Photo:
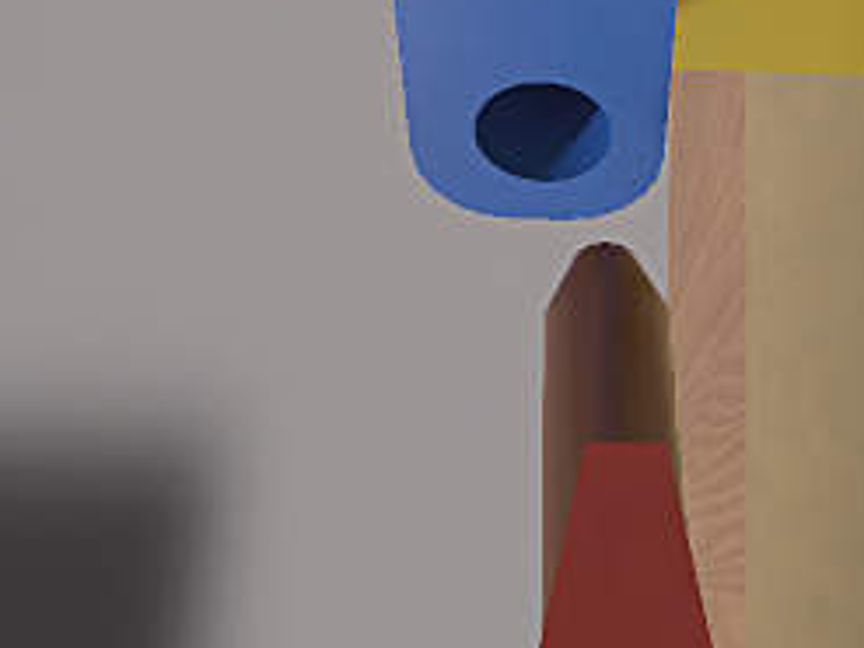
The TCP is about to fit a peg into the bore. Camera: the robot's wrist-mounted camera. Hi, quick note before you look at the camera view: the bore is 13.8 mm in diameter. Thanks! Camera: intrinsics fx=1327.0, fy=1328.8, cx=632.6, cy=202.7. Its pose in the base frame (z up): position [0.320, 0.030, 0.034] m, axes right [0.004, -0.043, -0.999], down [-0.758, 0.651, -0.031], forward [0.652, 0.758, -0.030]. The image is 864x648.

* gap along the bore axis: 11.6 mm
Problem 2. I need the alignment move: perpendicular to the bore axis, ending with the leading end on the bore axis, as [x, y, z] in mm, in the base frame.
[0.2, -6.2, 6.5]
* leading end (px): (604, 265)
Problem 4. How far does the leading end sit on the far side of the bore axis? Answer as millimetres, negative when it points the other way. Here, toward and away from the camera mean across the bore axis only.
6.1
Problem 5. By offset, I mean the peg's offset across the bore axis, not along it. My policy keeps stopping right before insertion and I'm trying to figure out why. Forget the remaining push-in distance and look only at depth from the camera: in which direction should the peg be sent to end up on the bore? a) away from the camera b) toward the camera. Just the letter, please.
b
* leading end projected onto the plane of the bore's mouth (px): (606, 179)
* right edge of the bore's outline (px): (612, 137)
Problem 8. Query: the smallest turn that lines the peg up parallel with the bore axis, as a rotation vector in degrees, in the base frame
[0, 2, -4]
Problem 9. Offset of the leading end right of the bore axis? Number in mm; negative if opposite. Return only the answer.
6.6
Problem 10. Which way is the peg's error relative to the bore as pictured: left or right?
Right
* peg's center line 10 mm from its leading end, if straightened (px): (602, 349)
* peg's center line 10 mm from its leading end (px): (607, 344)
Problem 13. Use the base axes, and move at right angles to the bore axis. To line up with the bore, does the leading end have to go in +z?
yes
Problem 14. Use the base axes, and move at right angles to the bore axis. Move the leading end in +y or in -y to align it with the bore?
-y
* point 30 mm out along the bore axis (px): (525, 383)
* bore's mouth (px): (543, 133)
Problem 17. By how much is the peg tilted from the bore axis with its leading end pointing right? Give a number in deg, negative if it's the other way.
-2
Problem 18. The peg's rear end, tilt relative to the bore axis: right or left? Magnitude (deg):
2° right
